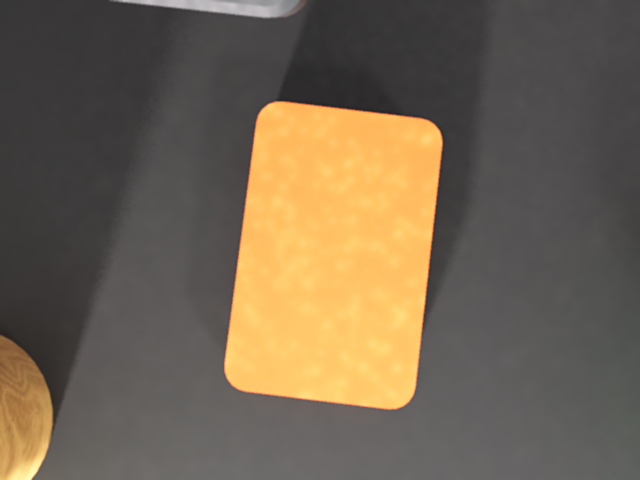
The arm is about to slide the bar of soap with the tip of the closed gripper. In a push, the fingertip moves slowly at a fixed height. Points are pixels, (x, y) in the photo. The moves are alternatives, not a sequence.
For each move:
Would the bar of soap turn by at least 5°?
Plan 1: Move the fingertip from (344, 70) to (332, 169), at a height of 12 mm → No
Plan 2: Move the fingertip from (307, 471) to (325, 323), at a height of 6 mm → No
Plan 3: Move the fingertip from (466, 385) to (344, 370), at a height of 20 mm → Yes
